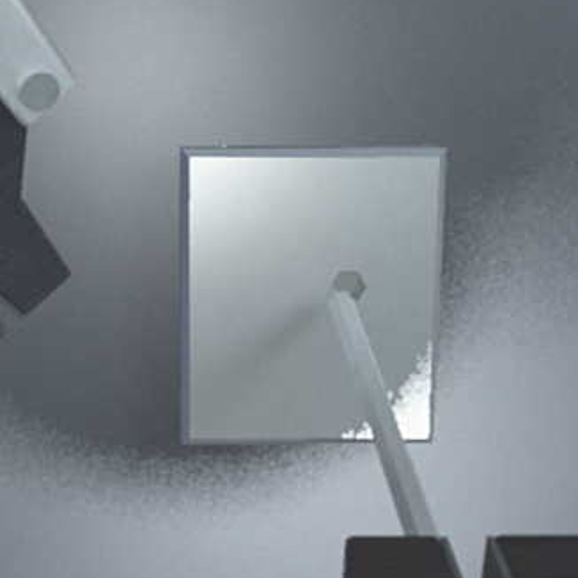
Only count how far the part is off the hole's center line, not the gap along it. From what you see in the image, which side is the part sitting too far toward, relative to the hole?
The left
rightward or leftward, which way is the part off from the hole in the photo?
leftward
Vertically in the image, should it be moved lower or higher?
Higher
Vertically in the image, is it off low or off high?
Low
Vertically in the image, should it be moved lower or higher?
Higher
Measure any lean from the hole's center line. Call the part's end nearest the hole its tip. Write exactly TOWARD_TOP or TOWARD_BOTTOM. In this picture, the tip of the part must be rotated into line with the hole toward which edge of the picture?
TOWARD_BOTTOM
